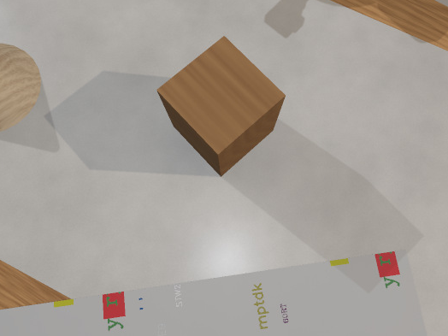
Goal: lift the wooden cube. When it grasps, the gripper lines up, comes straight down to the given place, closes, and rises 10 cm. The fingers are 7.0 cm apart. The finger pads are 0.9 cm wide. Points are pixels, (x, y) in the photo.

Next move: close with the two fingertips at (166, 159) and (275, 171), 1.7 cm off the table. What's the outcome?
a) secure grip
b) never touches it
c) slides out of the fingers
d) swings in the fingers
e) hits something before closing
c
